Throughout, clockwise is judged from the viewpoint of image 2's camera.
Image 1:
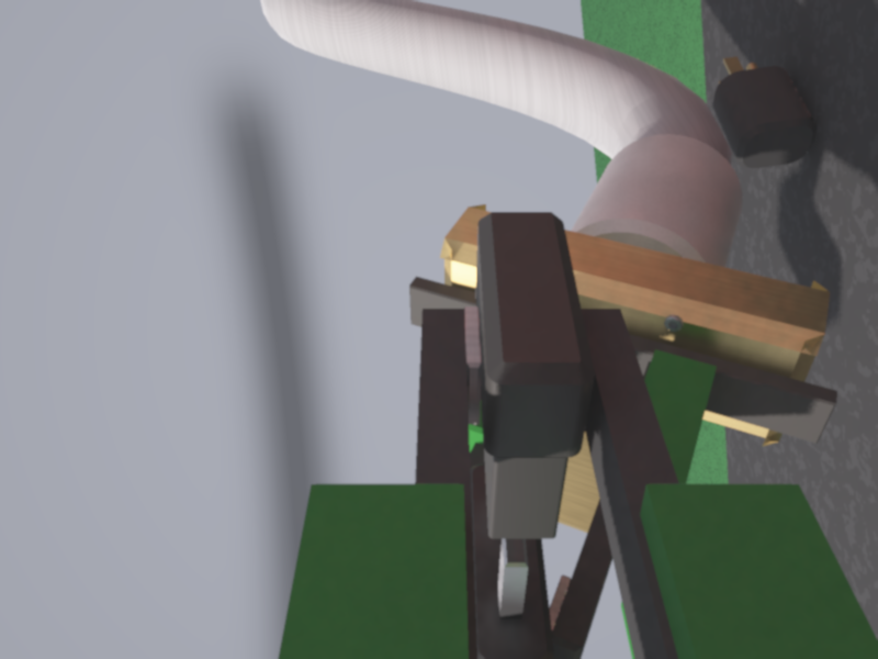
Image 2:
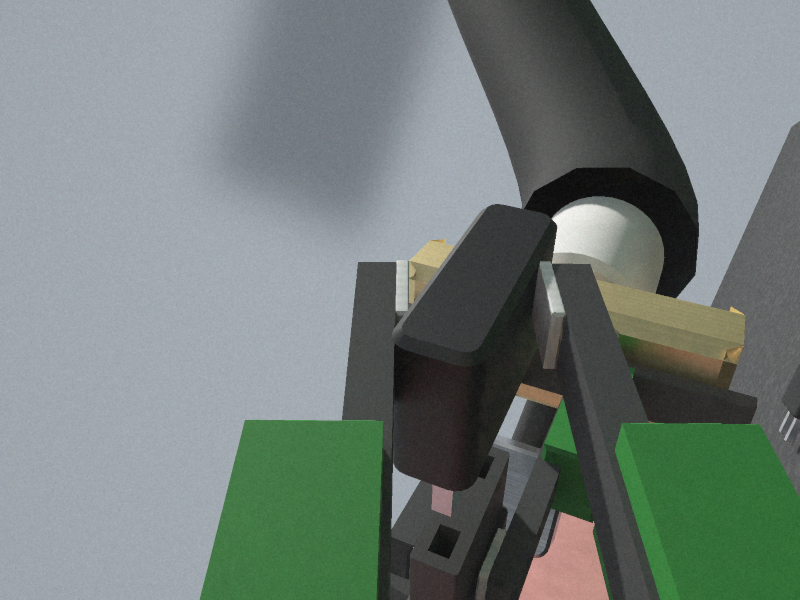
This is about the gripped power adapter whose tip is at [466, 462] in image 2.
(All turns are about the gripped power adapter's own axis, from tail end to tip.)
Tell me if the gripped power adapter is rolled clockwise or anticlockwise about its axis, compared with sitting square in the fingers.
clockwise
